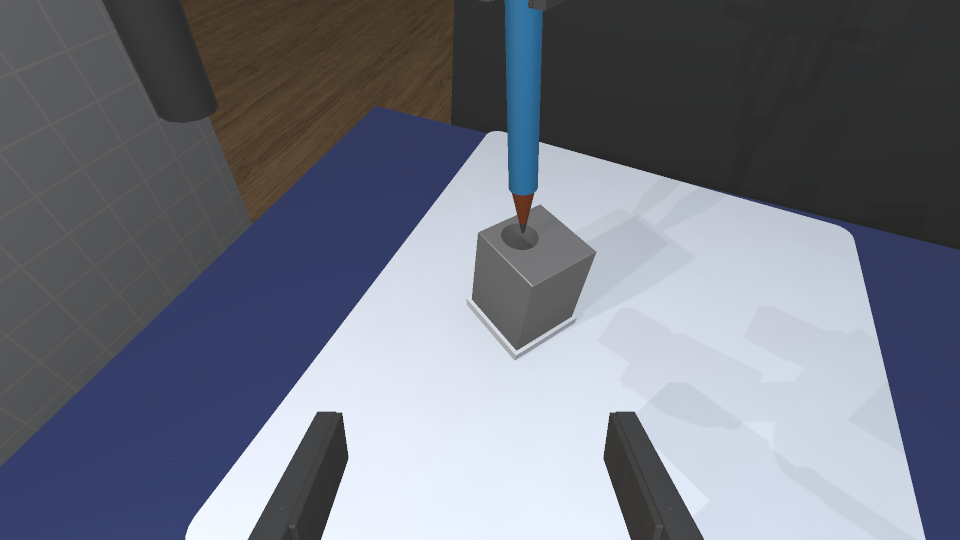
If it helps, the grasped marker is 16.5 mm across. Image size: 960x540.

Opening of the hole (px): [519, 236]
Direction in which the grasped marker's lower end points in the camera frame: [0.07, 0.75, 0.66]
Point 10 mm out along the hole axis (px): [522, 224]
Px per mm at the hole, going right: 1.6
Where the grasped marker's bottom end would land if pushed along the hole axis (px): [521, 240]
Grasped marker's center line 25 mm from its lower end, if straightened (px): [529, 201]

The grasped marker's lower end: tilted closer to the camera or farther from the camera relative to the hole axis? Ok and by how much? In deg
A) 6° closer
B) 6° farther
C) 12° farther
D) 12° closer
A

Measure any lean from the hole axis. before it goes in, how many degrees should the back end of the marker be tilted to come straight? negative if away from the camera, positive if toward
+6°

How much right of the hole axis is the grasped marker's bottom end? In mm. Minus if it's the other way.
+1

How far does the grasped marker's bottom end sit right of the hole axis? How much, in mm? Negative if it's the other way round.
+1

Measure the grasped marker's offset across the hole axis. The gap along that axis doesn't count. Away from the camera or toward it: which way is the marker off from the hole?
toward

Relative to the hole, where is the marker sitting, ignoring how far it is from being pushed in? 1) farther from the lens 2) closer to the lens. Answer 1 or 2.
2

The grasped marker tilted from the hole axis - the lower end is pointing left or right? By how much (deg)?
9° right
